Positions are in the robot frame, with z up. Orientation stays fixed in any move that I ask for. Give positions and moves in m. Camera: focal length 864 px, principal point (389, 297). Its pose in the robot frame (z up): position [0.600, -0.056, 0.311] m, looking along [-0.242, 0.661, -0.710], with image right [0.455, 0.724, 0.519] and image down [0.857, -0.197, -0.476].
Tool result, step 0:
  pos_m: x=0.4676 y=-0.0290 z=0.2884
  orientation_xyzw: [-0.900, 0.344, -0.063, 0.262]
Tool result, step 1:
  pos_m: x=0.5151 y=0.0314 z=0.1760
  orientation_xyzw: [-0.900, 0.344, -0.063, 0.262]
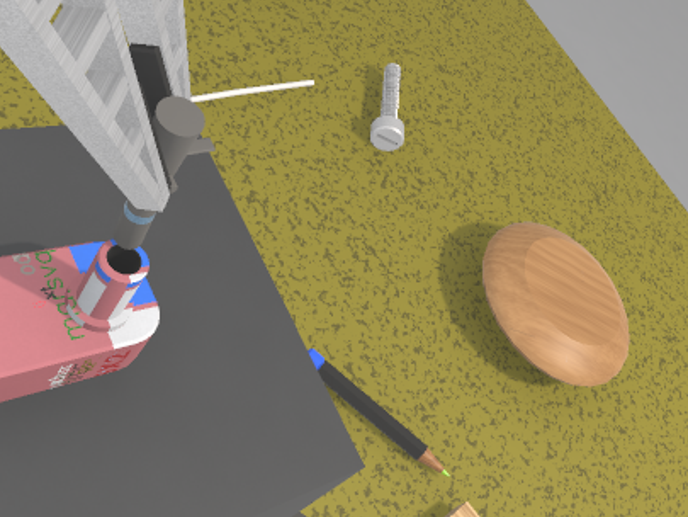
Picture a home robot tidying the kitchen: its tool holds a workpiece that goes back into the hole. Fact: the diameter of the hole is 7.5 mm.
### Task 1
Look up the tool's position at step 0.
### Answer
x=0.4676 y=-0.0290 z=0.2884
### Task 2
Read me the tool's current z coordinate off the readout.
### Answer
0.1760 m
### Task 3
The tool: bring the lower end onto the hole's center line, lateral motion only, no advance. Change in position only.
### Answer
x=0.0043 y=-0.0020 z=0.0000
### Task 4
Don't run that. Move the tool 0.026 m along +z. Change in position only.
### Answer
x=0.0000 y=0.0000 z=0.0260
